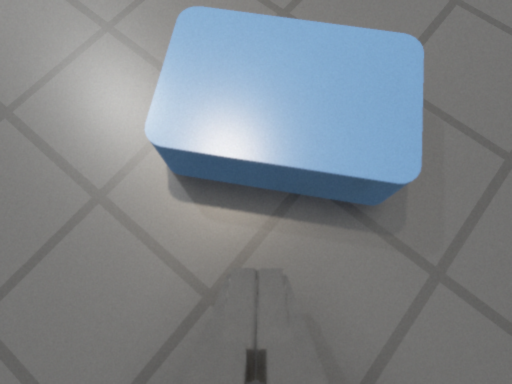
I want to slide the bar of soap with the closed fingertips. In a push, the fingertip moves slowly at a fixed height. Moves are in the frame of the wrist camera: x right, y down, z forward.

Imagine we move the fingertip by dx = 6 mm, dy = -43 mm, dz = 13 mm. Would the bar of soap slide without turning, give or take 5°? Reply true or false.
true

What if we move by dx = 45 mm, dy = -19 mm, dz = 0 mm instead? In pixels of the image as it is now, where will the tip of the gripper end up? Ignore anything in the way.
(406, 219)
